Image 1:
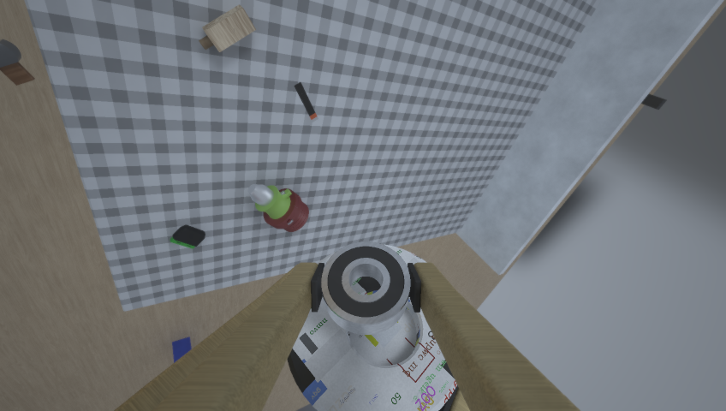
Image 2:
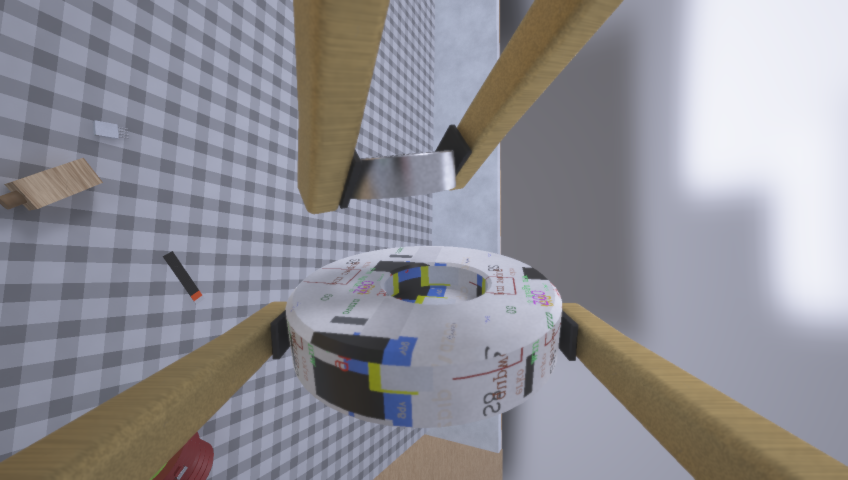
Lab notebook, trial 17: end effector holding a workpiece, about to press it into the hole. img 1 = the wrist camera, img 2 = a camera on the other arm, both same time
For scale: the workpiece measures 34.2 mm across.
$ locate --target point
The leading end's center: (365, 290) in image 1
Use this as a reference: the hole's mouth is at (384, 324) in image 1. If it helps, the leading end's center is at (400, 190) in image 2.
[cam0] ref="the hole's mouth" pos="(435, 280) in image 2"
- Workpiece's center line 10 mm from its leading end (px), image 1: (365, 279)
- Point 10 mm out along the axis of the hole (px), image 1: (386, 317)
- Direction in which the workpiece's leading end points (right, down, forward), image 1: [0.01, 0.65, 0.76]
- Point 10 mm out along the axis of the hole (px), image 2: (435, 251)
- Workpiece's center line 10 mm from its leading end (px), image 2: (397, 157)
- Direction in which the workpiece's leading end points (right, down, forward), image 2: [0.09, 0.96, 0.25]
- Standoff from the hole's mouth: 31.0 mm
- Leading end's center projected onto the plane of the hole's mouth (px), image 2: (404, 283)
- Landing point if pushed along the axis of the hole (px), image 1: (362, 315)
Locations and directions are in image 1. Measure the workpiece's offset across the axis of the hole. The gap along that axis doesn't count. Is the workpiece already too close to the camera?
No
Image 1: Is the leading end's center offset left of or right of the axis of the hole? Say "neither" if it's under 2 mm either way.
Left
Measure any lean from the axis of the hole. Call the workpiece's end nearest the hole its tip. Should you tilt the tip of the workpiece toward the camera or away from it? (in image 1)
away
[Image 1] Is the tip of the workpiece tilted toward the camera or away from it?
toward
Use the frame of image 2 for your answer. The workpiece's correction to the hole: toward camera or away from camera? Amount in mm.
Away from camera, 2.4 mm.
